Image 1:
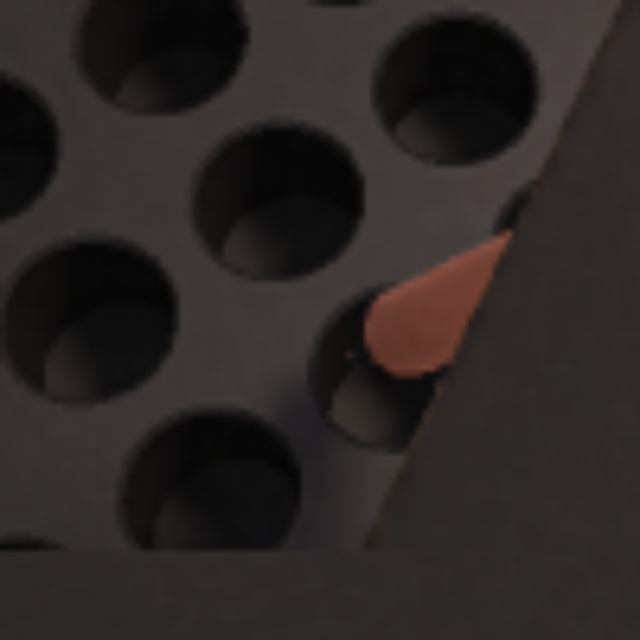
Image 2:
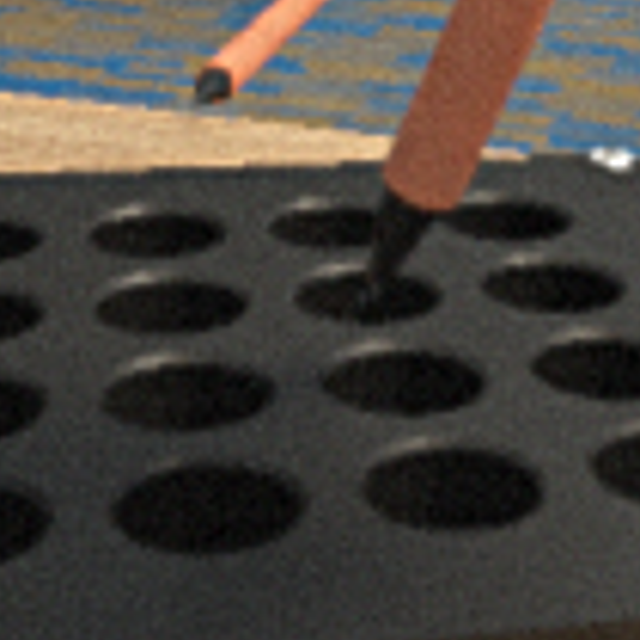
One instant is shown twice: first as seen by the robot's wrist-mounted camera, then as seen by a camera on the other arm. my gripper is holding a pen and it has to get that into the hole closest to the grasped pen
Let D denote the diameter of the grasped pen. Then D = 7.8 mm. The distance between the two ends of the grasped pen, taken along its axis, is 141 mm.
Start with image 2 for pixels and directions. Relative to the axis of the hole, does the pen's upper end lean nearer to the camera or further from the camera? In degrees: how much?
nearer, 13°

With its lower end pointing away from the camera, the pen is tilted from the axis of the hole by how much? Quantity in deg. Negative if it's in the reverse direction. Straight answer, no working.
13

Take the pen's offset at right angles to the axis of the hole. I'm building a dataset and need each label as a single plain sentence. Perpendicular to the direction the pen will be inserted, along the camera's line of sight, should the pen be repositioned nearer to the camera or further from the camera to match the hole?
It should be repositioned nearer to the camera.

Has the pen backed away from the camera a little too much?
Yes

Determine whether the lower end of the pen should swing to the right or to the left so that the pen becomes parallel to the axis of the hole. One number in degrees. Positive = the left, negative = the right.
-19
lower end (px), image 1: [350, 357]
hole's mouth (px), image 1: [397, 367]
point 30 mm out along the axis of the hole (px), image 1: [385, 288]
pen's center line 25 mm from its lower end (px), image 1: [451, 311]
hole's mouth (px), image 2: [404, 376]
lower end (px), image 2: [365, 304]
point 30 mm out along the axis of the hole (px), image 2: [415, 73]
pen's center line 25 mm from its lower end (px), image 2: [464, 88]
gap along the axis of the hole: 6.9 mm
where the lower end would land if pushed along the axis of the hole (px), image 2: [363, 370]
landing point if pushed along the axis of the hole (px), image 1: [354, 373]
